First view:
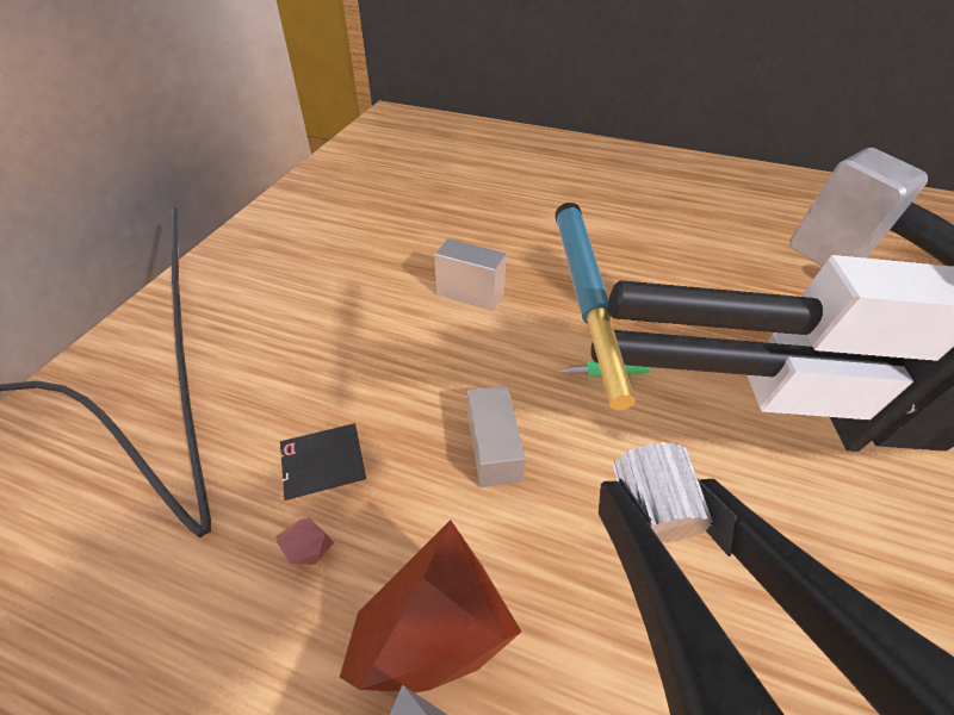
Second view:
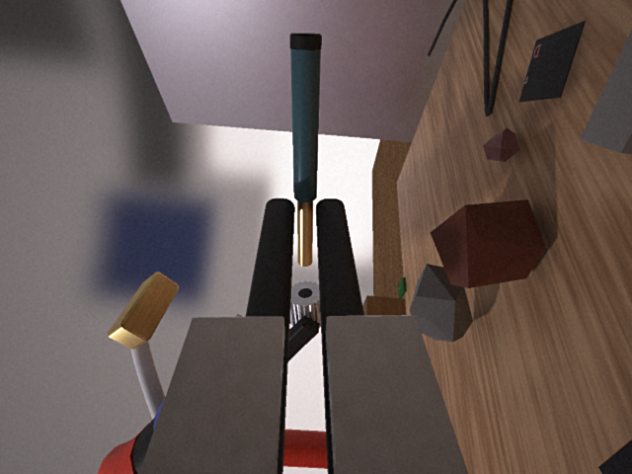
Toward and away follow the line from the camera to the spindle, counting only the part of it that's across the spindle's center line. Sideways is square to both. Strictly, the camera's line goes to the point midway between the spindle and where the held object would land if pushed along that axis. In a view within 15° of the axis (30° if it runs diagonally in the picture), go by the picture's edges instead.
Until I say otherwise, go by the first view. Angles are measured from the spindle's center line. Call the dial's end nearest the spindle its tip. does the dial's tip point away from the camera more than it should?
no
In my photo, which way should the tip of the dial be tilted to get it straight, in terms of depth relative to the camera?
Away from the camera
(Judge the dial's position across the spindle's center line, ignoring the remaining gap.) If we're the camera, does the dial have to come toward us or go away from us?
toward us
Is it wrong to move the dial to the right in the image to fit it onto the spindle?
Yes
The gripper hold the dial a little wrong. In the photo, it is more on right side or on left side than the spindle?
Right side
